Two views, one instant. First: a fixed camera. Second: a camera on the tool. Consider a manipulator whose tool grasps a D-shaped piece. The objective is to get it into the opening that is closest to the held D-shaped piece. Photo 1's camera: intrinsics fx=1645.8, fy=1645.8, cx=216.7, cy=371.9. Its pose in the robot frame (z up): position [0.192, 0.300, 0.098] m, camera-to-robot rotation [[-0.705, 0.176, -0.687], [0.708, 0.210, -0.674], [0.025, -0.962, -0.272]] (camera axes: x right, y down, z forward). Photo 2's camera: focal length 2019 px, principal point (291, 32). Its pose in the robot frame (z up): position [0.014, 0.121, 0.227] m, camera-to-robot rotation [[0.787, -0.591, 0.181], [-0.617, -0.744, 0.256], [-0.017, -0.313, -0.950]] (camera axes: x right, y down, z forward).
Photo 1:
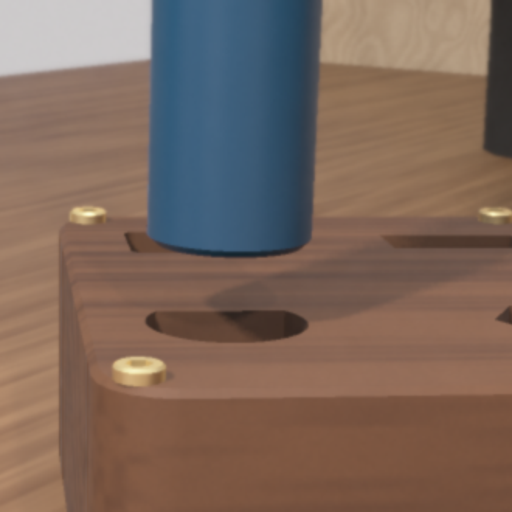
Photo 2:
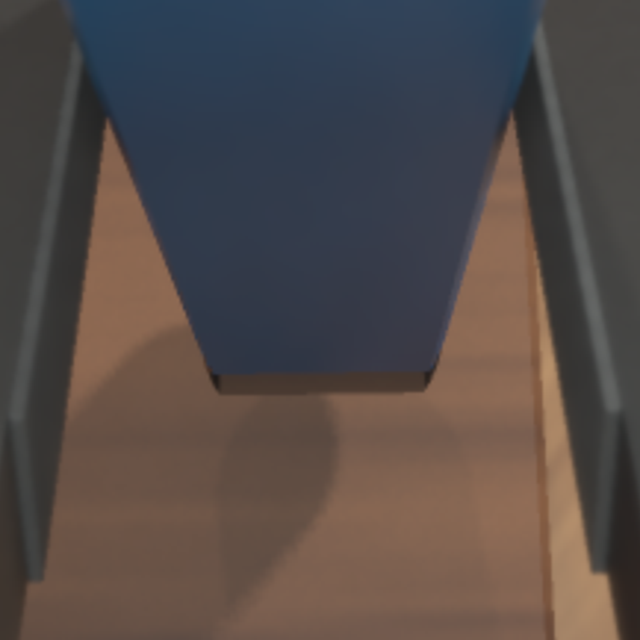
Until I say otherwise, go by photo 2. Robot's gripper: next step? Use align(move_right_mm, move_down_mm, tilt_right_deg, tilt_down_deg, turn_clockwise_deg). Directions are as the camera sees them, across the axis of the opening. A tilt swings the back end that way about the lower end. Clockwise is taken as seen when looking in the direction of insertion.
align(0.0, 0.0, 0, 0, 0)
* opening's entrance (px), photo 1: (226, 322)
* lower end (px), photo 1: (229, 243)
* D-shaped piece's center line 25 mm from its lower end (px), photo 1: (235, 56)
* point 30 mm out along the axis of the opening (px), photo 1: (232, 102)
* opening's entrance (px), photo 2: (320, 323)
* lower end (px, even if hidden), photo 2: (320, 300)
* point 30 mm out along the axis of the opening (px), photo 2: (319, 254)
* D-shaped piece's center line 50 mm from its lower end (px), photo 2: (313, 152)
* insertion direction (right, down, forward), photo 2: [0.02, 0.31, 0.95]
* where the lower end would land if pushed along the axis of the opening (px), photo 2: (320, 323)
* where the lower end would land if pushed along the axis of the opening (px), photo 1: (226, 322)
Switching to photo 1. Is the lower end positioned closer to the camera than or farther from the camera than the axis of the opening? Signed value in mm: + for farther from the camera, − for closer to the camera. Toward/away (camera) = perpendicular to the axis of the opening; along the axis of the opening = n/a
0
